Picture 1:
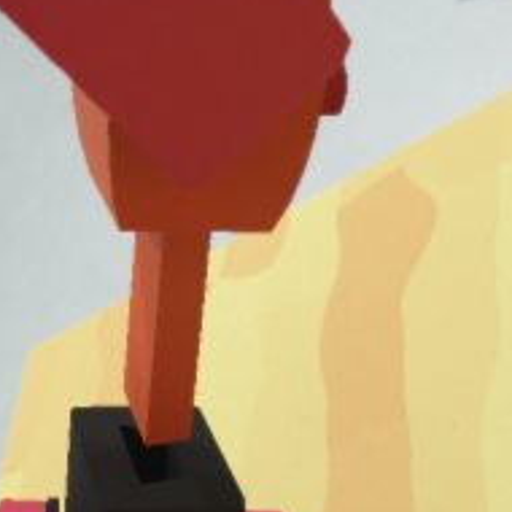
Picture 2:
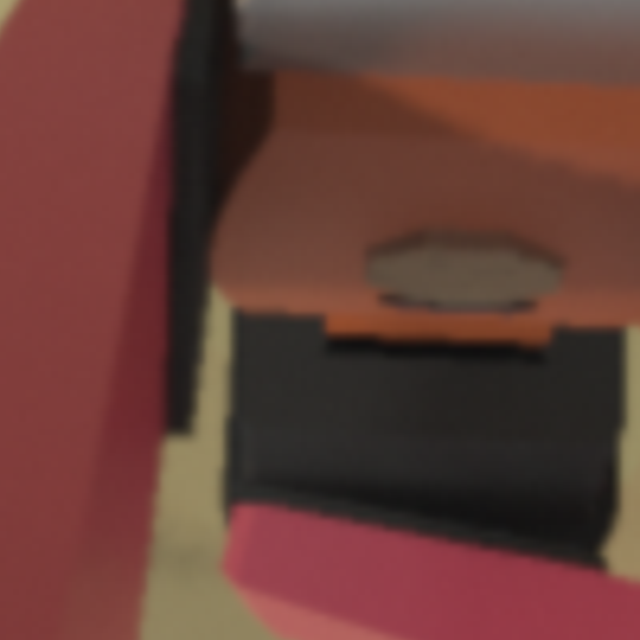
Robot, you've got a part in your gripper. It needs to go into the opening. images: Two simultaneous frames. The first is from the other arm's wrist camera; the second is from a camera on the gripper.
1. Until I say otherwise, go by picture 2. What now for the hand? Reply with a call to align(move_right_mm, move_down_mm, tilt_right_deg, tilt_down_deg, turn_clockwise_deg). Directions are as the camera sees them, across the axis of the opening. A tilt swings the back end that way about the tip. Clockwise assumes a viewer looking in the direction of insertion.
align(0.0, 0.0, 0, 0, 0)
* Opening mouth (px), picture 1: (153, 453)
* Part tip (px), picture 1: (156, 418)
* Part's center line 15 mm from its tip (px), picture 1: (170, 262)
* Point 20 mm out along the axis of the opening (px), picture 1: (172, 247)
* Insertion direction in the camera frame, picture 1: [-0.06, 0.88, 0.47]
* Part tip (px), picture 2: (438, 298)
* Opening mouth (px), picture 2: (436, 315)
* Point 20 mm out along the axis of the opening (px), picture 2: (451, 208)
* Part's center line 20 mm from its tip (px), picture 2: (454, 186)
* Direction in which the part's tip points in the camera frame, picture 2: [-0.02, 0.38, 0.93]
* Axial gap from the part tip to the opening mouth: 4 mm
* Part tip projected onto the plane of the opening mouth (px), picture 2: (436, 315)
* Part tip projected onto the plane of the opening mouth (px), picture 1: (153, 453)
